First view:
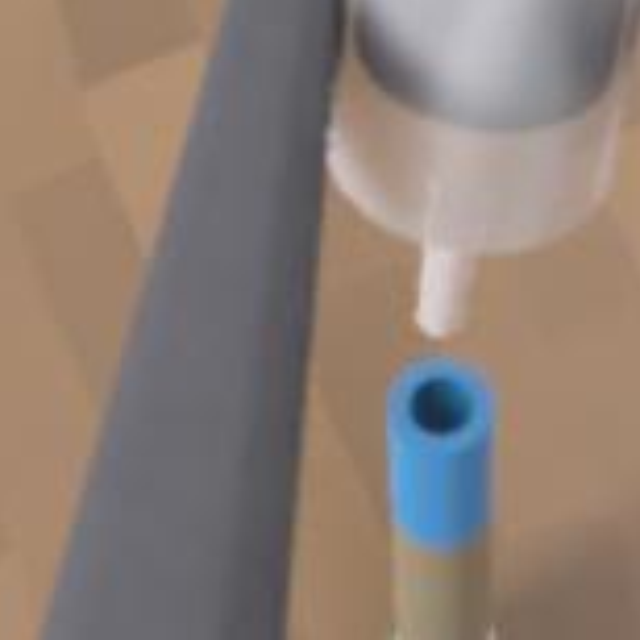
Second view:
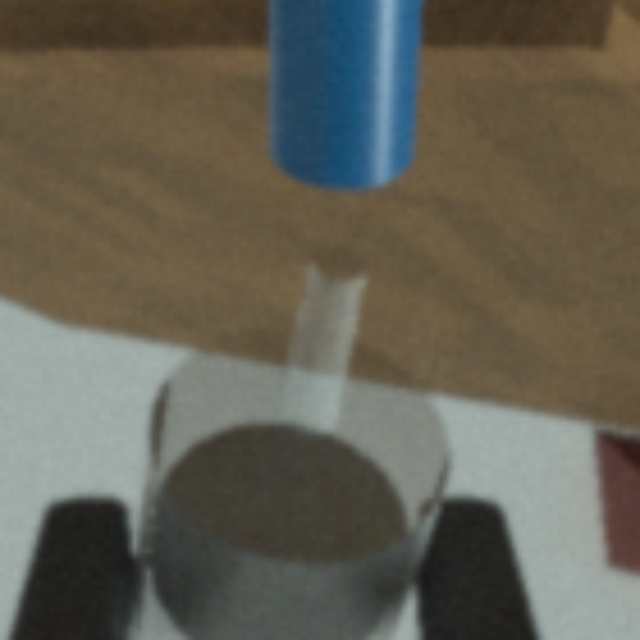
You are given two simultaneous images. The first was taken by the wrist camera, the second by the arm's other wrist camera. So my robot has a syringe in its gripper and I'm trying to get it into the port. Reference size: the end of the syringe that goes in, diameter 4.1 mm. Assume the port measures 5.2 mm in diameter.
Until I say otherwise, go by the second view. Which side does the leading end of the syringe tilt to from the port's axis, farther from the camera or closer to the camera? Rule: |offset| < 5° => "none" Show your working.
Leading end at (339, 263)
30 mm back along its center line: (277, 543)
If it were straight, that would be at (328, 588)
The difference has a component of 38.7 px farther from the camera
At about 9.87 px/mm, that's 38.7 / 9.87 = 3.9 mm
Its back end leans asin(3.9 / 30) = 7° that way, so its leading end points closer to the camera
Answer: Closer

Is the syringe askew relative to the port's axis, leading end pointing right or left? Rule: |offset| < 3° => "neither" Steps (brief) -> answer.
Leading end at (339, 263)
30 mm back along its center line: (277, 543)
If it were straight, that would be at (328, 588)
The difference has a component of 52.8 px left
At about 13.44 px/mm, that's 52.8 / 13.44 = 3.9 mm
Its back end leans asin(3.9 / 30) = 7° that way, so its leading end points right
Answer: Right
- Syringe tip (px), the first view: (439, 320)
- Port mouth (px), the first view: (441, 405)
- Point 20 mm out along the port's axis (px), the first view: (439, 241)
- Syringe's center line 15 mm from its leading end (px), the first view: (463, 171)
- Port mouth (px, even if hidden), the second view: (341, 149)
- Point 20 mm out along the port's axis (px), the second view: (334, 406)
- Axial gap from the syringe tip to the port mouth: 9.1 mm
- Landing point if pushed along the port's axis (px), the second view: (342, 138)
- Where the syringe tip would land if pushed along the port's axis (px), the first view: (440, 392)

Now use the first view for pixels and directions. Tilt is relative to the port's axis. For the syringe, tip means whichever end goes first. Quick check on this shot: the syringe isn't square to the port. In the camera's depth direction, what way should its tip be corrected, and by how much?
Away from the camera, 8°

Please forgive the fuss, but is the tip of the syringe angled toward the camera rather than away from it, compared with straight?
Yes
